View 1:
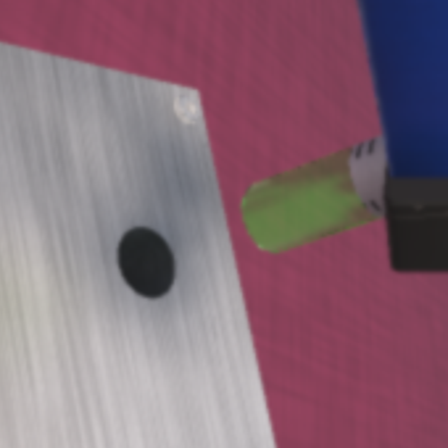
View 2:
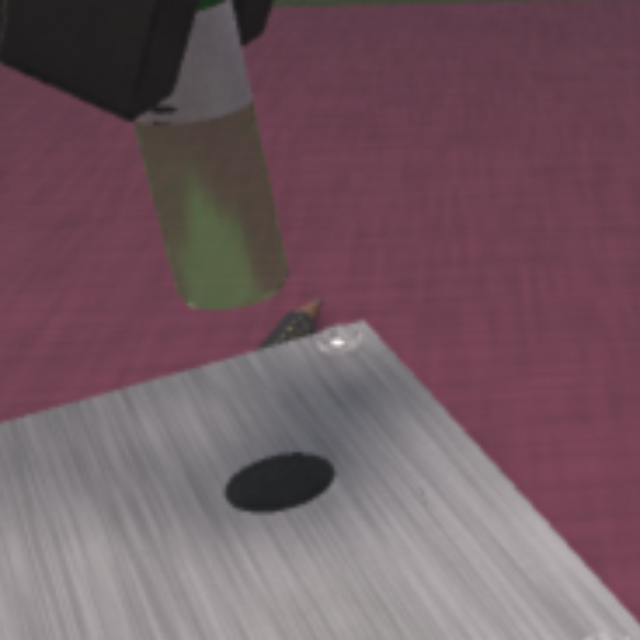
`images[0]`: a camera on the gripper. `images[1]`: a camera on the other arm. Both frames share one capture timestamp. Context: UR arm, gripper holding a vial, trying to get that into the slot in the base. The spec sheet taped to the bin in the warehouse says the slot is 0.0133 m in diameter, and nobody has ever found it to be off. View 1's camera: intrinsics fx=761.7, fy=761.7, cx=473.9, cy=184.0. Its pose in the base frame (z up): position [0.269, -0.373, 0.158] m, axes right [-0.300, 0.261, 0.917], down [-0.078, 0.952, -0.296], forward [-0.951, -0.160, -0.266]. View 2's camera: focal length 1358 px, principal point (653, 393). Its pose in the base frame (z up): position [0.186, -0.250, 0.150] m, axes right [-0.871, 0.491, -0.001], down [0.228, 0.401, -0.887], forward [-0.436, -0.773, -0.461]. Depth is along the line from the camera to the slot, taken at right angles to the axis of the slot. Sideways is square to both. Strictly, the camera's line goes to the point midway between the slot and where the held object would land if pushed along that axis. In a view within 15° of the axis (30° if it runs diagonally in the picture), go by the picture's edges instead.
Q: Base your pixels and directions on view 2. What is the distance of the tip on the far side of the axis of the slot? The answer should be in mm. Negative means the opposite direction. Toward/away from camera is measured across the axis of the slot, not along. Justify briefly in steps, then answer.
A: View 2: tip at (235, 288), slot at (280, 481)
View 1: tip at (263, 219), slot at (147, 262)
Let g be the gap along the axis, d the offset away from view 2's camera, and s the offset to the right in view 2
s ≈ 0.1 mm
In view 2 it looks 22.5 mm out along the axis: 0.86 g + 0.51 d = 22.5
In view 1 it looks -0.3 mm across the axis (down is positive): -0.93 d + 0.37 s = -0.3
Solving: g = 25.9 mm, d = 0.4 mm
=> 0.4
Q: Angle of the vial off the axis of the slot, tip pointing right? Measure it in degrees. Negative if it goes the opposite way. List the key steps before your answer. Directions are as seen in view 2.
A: Tip at (235, 288)
20 mm back along its center line: (194, 117)
If it were straight, that would be at (194, 117)
The difference has a component of 0.4 px right
At about 9.83 px/mm, that's 0.4 / 9.83 = 0.0 mm
Its back end leans asin(0.0 / 20) = 0° that way
=> 0
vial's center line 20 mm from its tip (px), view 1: (364, 183)
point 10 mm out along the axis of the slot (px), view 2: (263, 411)
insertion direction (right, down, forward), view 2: [0.06, 0.87, 0.49]
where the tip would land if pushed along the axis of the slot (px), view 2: (280, 480)
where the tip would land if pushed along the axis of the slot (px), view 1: (148, 260)
